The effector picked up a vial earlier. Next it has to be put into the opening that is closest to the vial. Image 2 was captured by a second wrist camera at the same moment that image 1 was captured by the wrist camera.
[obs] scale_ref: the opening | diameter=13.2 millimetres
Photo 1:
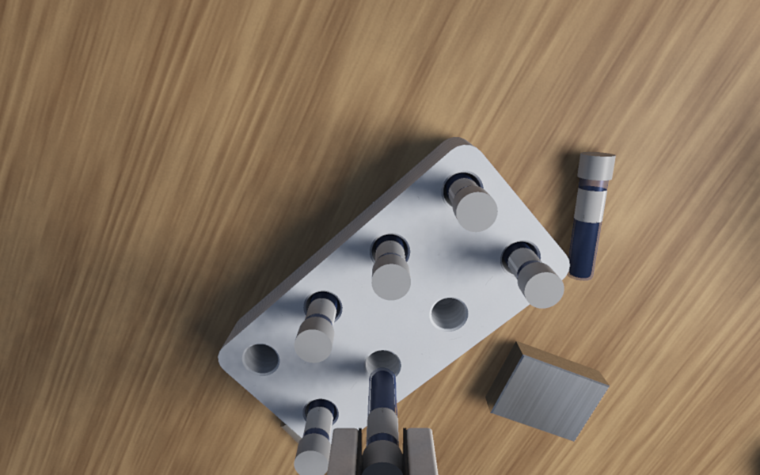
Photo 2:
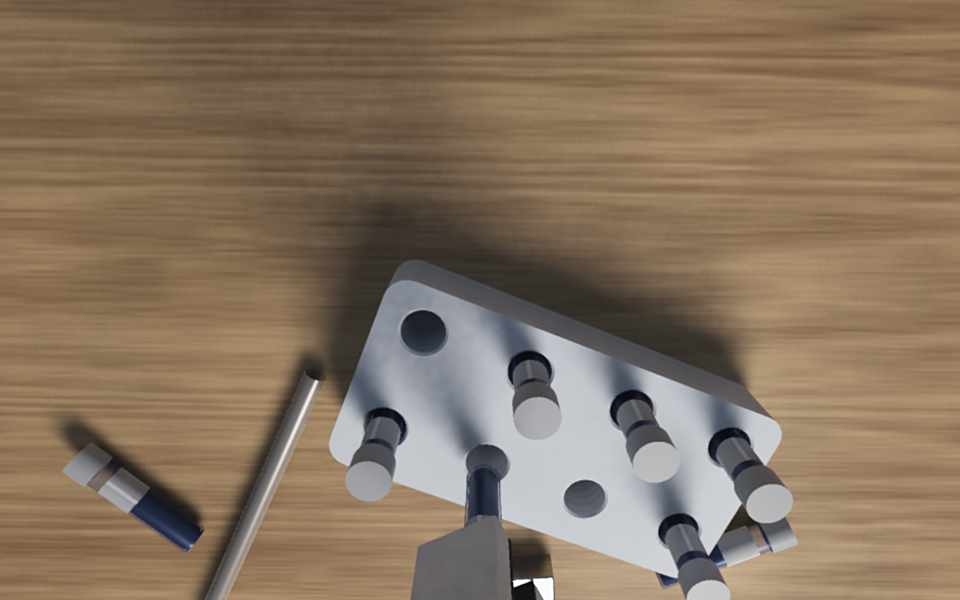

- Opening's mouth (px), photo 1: [382, 365]
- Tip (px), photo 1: [382, 378]
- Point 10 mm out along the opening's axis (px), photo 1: [382, 381]
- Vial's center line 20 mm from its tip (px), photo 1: [382, 412]
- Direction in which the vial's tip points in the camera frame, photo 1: [0.00, -0.31, 0.95]
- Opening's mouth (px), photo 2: [486, 464]
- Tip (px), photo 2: [483, 477]
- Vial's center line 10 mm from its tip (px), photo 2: [483, 498]
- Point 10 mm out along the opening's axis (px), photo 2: [486, 483]
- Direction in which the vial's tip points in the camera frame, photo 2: [0.00, -0.31, 0.95]
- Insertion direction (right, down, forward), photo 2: [0.00, -0.31, 0.95]
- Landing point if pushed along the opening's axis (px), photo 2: [483, 465]
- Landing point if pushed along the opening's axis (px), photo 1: [382, 368]

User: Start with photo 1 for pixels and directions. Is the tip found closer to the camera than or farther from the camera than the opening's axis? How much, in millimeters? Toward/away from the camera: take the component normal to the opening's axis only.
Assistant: 1.2 mm farther

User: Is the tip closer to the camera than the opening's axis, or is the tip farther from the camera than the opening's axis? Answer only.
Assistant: Farther
